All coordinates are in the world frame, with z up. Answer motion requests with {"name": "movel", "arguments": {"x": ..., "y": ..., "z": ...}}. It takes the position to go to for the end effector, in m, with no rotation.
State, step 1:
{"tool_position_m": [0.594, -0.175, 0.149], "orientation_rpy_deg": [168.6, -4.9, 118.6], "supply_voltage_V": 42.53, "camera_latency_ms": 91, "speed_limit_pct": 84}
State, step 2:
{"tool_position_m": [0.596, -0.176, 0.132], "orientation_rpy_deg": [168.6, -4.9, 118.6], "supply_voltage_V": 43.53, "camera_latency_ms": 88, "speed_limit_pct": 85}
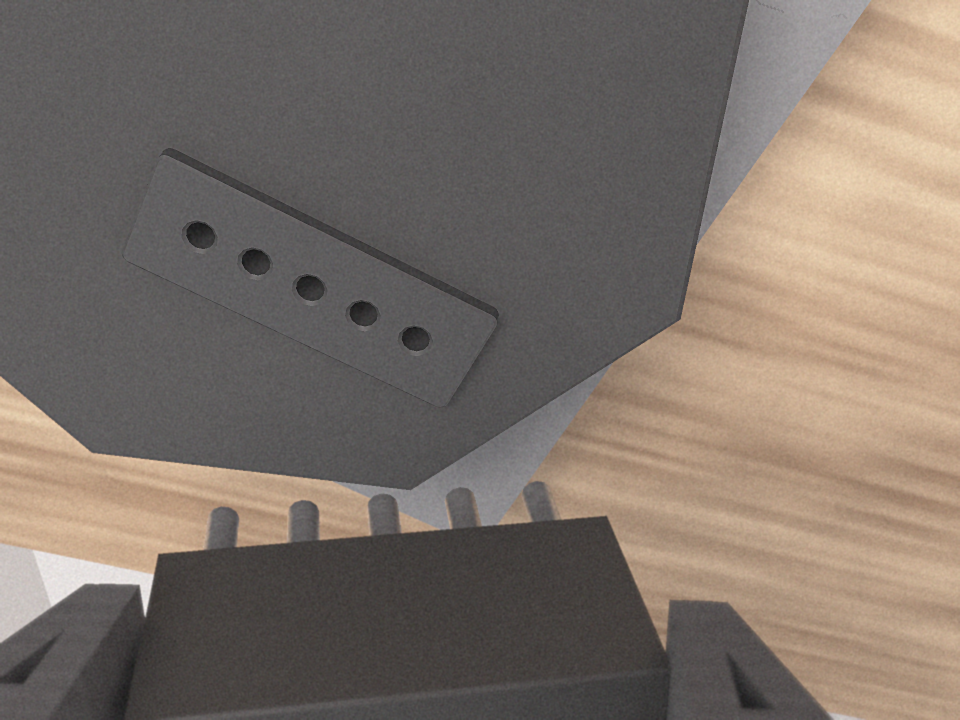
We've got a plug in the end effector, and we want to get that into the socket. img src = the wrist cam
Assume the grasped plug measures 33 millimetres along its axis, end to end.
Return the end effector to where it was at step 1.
{"name": "movel", "arguments": {"x": 0.594, "y": -0.175, "z": 0.149}}
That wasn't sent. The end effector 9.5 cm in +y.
{"name": "movel", "arguments": {"x": 0.596, "y": -0.081, "z": 0.132}}
